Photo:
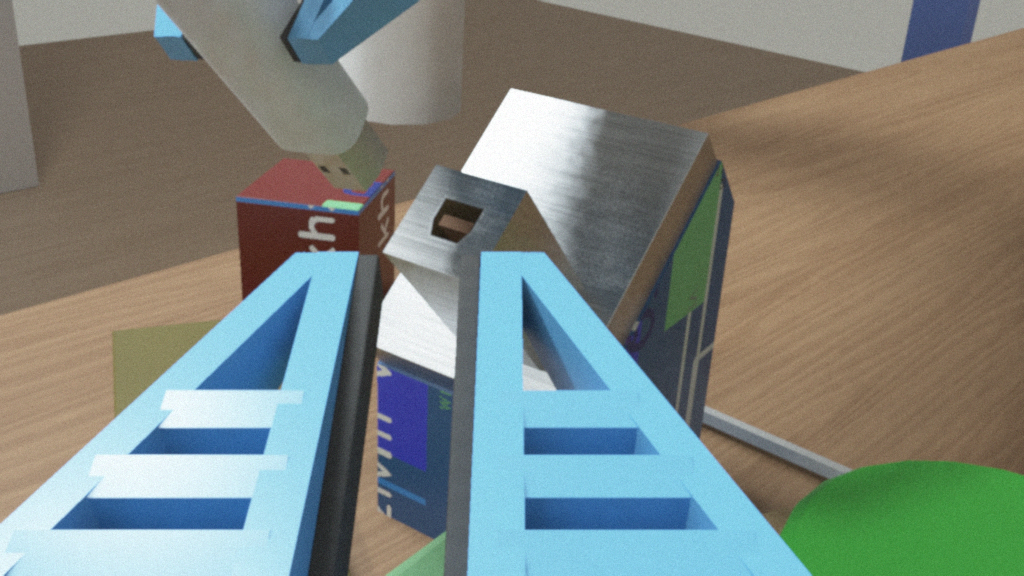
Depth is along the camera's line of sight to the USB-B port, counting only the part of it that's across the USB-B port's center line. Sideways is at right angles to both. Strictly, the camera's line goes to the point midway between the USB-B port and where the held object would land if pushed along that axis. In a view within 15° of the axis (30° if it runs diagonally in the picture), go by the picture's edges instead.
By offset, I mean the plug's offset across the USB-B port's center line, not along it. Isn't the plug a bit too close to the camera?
Yes
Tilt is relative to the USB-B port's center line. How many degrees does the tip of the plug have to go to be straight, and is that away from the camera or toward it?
4°, toward the camera
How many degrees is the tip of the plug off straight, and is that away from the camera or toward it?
4°, away from the camera
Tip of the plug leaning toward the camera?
No
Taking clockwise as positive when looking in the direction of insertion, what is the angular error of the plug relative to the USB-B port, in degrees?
-12°
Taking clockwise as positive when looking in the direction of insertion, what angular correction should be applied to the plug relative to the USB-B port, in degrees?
12°
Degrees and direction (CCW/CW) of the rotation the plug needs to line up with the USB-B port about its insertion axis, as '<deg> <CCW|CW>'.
12 CW
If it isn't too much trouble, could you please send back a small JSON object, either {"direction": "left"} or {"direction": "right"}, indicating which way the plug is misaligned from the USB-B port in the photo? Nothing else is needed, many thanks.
{"direction": "left"}
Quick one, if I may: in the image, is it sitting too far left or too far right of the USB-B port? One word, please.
left
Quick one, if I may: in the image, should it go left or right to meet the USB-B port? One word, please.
right
